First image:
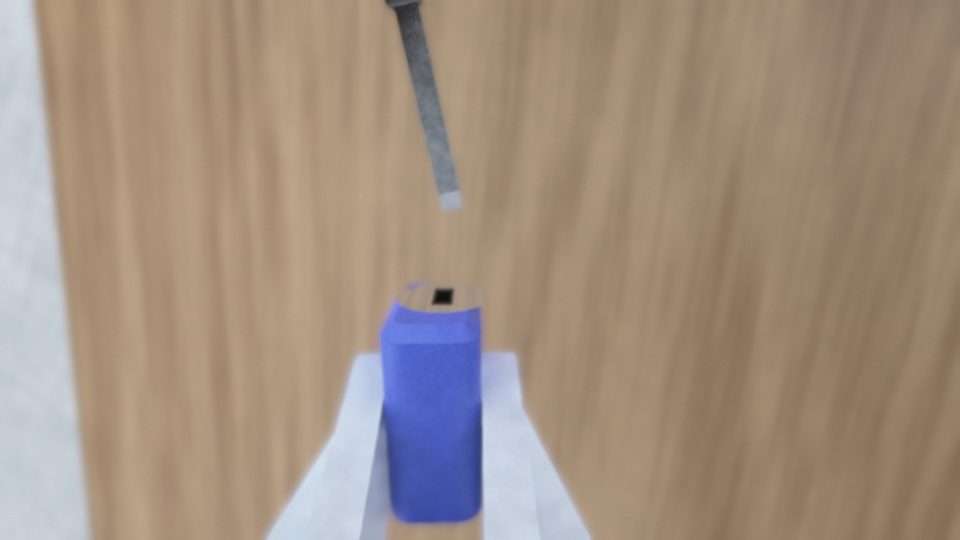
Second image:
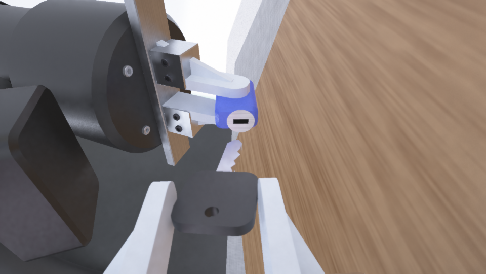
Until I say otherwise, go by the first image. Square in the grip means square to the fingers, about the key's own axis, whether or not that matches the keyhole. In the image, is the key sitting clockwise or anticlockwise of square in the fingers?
anticlockwise
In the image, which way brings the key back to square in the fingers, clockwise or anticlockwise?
clockwise
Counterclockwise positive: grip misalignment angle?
+3°
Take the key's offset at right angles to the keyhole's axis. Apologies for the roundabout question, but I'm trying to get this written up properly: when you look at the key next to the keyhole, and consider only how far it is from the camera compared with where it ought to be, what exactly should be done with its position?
Move it farther from the camera
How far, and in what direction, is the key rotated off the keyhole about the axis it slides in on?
4 degrees counterclockwise
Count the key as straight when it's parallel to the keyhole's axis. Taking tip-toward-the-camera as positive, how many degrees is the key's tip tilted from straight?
-10 degrees
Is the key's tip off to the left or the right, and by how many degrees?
The right, 11°
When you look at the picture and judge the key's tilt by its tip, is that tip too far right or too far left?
The tip is too far right.
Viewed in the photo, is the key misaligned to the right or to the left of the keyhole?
Right
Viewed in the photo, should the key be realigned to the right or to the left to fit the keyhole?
Left
